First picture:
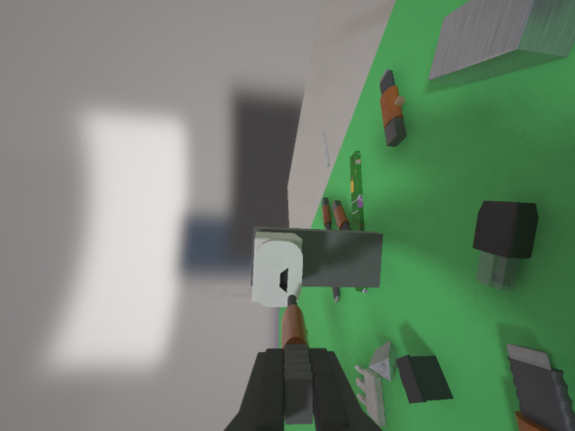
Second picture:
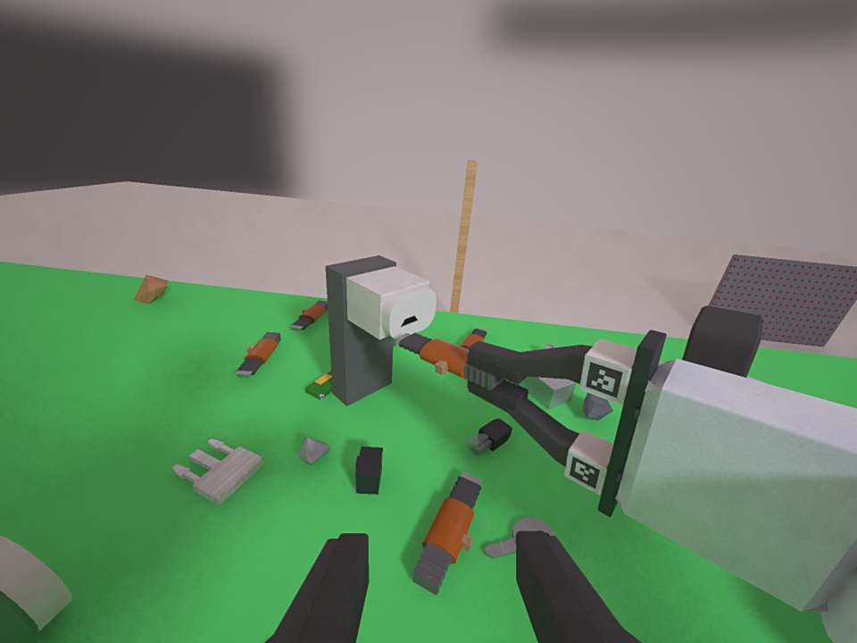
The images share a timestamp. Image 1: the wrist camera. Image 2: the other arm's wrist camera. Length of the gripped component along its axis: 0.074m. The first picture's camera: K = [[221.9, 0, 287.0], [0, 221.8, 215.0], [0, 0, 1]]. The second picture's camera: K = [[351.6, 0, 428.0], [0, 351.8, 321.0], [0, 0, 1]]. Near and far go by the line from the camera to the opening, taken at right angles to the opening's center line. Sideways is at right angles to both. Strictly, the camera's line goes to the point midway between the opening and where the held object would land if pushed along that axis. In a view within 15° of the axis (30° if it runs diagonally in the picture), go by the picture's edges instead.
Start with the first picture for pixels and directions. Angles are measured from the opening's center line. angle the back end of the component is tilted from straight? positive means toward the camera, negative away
+3.7°
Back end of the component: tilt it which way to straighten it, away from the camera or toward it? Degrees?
Away from the camera, 3.7°
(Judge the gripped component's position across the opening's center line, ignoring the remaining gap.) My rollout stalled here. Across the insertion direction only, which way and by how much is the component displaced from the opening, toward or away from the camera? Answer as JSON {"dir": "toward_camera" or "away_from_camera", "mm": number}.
{"dir": "away_from_camera", "mm": 14.3}
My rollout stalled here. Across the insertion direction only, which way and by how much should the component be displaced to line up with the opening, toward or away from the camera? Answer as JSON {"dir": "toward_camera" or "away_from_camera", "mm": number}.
{"dir": "toward_camera", "mm": 14.3}
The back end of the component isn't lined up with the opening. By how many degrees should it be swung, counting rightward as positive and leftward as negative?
+5.3°
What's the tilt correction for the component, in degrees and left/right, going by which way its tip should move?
5.3° left
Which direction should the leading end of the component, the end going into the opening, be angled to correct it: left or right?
left
